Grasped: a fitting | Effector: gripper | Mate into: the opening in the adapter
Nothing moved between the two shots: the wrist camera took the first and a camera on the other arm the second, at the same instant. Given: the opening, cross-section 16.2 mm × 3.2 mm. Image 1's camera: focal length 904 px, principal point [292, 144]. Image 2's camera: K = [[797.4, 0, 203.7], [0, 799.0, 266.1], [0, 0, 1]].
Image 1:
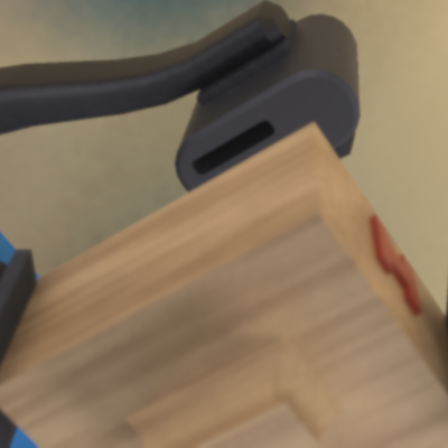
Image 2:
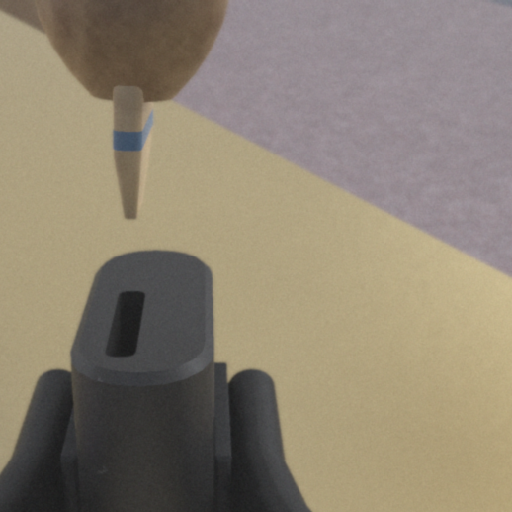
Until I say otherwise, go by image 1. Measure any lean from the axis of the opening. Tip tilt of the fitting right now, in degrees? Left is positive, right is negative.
+3°
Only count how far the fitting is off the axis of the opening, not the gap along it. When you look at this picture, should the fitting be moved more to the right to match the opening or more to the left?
left
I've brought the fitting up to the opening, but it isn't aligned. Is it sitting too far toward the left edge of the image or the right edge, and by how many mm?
The right edge, 4.1 mm
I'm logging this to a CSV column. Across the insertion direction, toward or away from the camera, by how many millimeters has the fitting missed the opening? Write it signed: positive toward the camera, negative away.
3.2
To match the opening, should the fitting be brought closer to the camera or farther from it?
Farther
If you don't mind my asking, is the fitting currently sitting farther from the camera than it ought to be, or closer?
closer
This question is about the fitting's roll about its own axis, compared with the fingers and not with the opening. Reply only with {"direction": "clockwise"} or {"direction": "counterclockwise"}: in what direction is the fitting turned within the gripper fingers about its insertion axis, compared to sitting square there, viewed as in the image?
{"direction": "counterclockwise"}
